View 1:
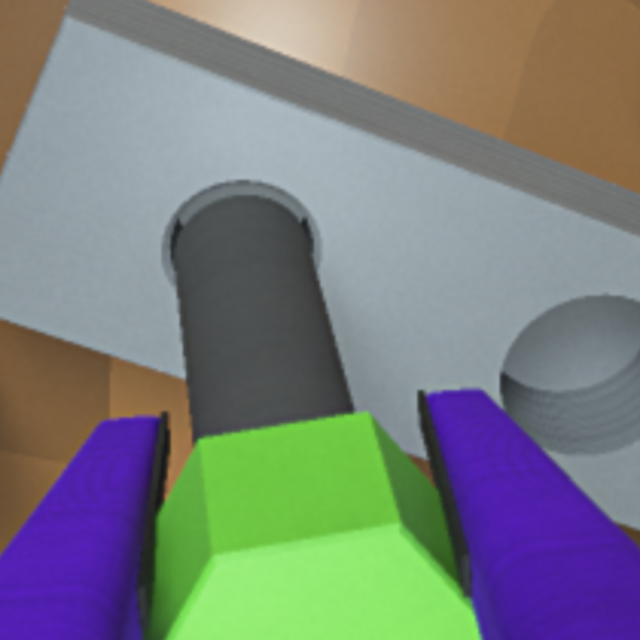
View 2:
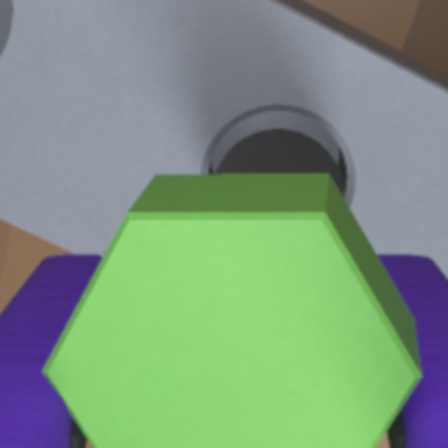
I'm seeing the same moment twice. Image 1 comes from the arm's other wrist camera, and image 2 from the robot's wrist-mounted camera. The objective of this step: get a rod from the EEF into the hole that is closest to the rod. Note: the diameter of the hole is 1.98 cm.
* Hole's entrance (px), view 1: [242, 252]
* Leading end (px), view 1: [241, 254]
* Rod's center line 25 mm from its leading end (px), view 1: [262, 363]
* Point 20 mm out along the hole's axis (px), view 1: [242, 330]
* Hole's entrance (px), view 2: [277, 181]
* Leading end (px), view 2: [278, 193]
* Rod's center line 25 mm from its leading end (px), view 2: [265, 239]
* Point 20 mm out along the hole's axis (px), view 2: [282, 223]
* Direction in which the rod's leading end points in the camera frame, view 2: [0.09, -0.31, 0.95]
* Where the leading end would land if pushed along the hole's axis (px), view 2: [277, 189]
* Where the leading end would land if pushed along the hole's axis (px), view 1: [241, 245]
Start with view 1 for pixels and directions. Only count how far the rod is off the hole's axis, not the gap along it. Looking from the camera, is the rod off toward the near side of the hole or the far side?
Near side
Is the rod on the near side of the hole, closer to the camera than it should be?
Yes
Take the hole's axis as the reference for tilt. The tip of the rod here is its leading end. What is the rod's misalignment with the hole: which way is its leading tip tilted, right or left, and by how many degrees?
Left, 5 degrees
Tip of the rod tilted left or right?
Left
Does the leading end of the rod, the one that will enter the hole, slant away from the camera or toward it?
toward
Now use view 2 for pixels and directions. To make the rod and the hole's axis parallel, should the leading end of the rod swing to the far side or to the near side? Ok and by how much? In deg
4° to the near side
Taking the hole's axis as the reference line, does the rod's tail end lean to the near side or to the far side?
Near side
